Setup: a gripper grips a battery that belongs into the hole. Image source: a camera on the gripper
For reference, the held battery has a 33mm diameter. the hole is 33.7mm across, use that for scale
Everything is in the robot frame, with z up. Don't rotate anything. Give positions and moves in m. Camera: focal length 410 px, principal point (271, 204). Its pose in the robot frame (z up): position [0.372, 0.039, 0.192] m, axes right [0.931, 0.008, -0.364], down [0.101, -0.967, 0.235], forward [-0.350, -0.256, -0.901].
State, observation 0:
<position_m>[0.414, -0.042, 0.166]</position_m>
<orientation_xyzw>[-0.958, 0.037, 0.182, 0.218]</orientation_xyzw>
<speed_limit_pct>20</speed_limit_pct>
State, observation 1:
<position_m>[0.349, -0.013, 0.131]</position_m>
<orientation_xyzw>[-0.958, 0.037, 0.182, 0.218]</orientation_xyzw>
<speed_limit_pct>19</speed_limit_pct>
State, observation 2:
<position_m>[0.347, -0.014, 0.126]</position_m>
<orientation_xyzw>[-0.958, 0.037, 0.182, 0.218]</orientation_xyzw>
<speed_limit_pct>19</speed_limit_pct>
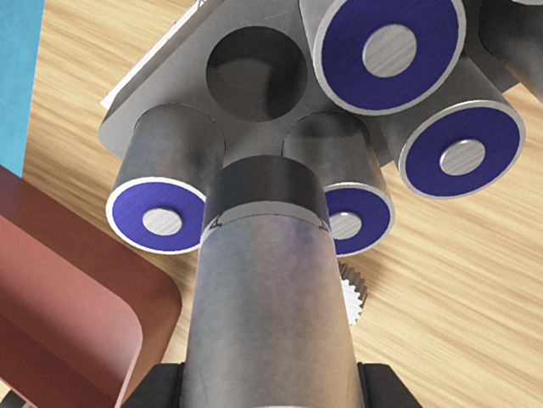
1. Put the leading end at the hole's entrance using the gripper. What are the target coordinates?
[0.333, 0.020, 0.099]
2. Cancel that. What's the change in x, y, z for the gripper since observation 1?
[-0.002, -0.001, -0.005]
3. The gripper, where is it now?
[0.347, -0.014, 0.126]
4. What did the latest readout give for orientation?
[-0.958, 0.037, 0.182, 0.218]
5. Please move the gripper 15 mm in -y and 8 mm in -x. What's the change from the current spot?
[-0.008, -0.015, 0.000]
